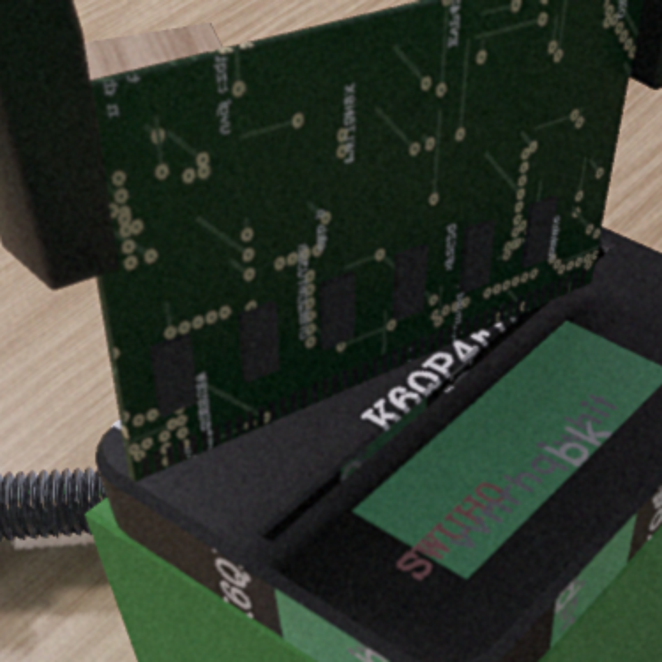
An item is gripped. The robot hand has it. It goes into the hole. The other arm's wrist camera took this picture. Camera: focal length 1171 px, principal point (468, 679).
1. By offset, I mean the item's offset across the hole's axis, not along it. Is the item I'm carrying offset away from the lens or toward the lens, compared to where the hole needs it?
It's offset toward the lens.

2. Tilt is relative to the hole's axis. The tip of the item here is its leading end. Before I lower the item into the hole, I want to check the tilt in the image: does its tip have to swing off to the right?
Yes

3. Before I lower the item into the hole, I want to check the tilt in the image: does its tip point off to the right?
No

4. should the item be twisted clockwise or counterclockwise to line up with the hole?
counterclockwise

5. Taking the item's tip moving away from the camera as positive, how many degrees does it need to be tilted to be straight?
5°

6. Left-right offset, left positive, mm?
11.4 mm

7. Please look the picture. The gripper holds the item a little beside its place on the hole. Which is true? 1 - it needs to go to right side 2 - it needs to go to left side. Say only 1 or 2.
1

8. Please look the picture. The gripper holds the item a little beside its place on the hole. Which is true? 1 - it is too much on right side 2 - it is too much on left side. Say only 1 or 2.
2
